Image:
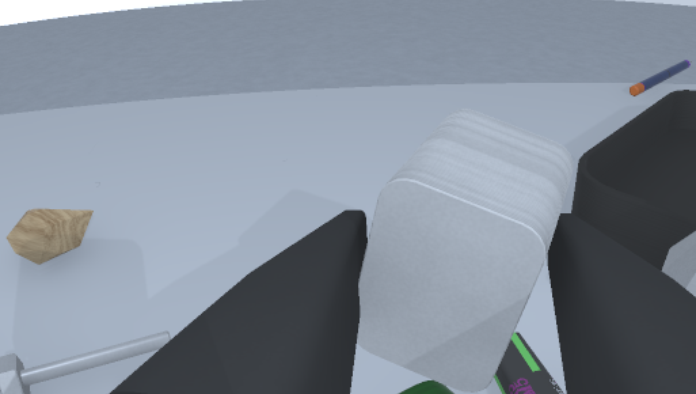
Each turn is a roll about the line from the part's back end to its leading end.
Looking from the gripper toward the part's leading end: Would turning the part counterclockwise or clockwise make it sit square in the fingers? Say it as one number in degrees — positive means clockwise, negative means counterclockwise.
-14.4
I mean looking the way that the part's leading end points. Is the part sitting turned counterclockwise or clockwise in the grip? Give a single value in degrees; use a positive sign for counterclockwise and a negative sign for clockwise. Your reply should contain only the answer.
-14.4
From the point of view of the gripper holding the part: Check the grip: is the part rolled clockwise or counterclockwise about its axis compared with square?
Clockwise
